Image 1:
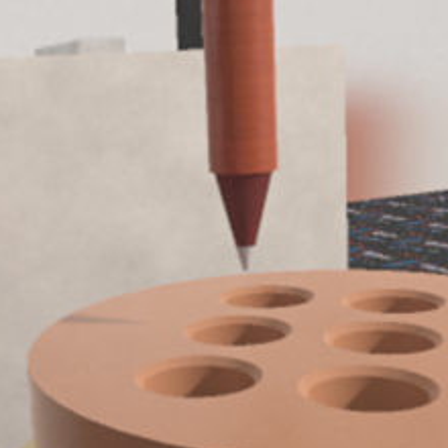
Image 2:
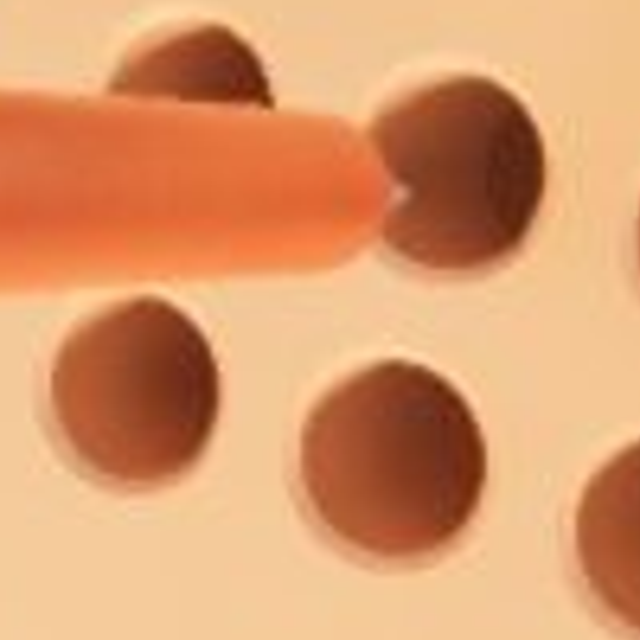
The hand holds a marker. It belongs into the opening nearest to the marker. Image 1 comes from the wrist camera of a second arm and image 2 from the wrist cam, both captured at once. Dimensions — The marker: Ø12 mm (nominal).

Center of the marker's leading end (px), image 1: (246, 270)
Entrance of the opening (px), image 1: (237, 329)
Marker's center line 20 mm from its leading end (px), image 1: (242, 157)
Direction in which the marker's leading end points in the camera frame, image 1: [0.06, 0.98, 0.17]
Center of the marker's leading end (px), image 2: (398, 192)
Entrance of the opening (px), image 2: (444, 169)
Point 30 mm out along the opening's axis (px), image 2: (305, 166)
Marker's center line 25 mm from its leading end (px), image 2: (272, 192)
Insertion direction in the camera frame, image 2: [0.45, 0.00, 0.89]
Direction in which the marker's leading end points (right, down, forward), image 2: [0.45, 0.00, 0.89]
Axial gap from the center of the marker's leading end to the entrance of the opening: 10.9 mm
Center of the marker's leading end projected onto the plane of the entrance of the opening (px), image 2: (445, 192)
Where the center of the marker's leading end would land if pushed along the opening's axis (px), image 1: (248, 329)
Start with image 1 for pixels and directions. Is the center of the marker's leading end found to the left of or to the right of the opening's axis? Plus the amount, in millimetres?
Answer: 1.9 mm right
